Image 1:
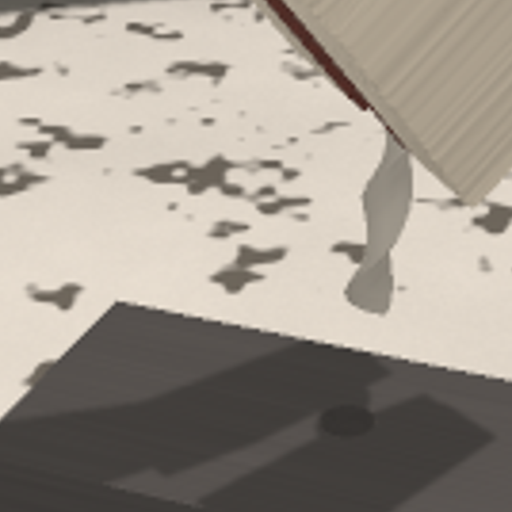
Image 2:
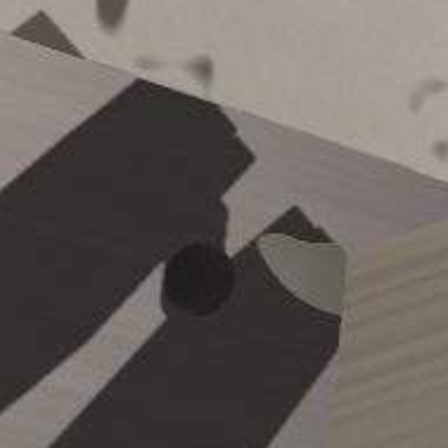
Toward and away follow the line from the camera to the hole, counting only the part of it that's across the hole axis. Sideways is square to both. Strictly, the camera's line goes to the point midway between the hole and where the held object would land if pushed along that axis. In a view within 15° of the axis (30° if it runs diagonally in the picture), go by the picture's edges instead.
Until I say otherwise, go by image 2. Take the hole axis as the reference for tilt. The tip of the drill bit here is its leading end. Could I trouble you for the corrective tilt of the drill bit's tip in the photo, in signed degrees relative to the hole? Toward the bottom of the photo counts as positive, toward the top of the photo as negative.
+5.5°
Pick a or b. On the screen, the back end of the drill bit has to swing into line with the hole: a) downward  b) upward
b
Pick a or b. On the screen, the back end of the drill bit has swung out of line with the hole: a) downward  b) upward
a
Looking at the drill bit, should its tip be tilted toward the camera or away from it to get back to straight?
away
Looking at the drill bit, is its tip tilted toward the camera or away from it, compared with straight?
toward
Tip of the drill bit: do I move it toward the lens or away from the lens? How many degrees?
Away from the lens, 12.3°
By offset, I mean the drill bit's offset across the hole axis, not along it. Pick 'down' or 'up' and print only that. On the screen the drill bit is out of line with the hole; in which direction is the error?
up
